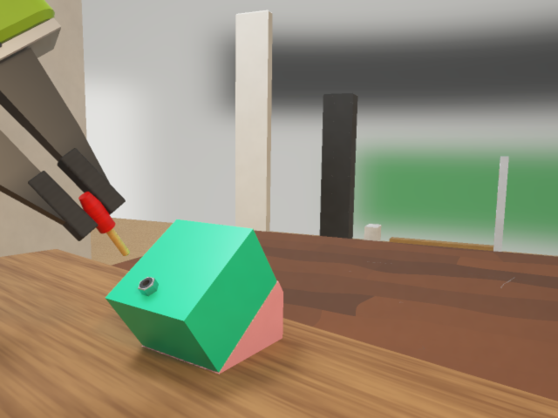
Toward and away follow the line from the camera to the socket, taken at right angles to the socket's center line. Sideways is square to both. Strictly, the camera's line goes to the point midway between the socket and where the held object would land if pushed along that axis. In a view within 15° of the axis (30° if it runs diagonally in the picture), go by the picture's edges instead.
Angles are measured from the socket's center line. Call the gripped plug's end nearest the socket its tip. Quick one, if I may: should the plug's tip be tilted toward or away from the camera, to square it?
Away
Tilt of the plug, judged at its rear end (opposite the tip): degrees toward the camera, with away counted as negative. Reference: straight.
-3°
